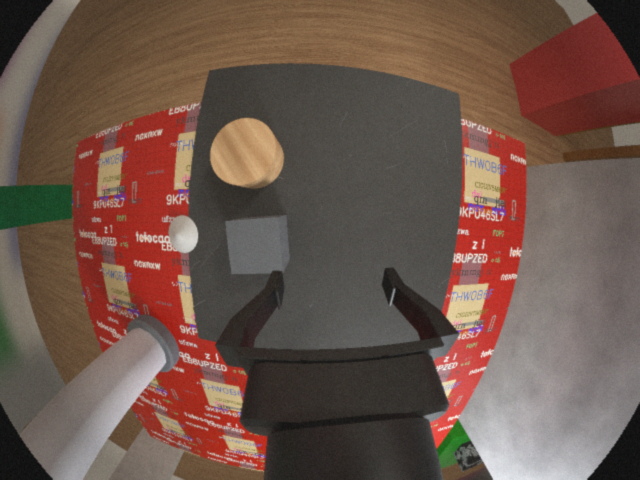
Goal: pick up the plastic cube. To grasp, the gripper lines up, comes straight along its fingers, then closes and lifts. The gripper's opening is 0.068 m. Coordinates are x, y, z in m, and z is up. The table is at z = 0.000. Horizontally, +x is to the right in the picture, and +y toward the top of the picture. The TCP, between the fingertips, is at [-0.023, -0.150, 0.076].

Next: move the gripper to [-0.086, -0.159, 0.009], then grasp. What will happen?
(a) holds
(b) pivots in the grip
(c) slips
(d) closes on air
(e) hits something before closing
a
